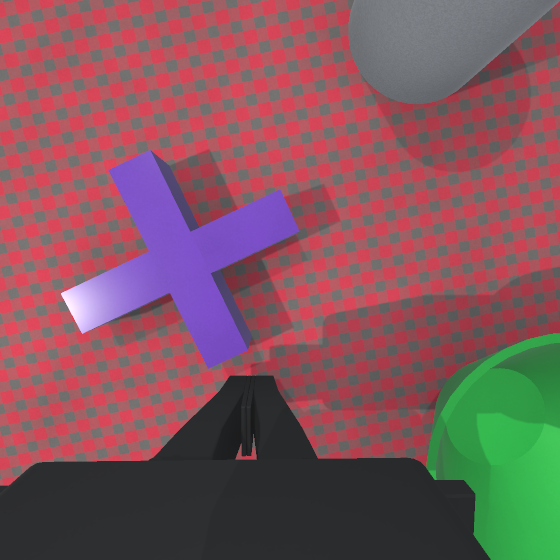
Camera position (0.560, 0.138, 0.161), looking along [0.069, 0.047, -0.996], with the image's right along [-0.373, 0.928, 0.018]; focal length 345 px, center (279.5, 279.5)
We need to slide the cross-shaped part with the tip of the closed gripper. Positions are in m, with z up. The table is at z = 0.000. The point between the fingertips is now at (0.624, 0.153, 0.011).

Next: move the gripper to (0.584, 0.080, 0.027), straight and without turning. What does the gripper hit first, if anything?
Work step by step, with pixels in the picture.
Path of the gripper's tip: (251, 395) to (108, 252)
Height above the table: 0.011 m to 0.027 m
After 0.010 m, a finger hits the cross-shaped part at (208, 368).
Answer: The cross-shaped part
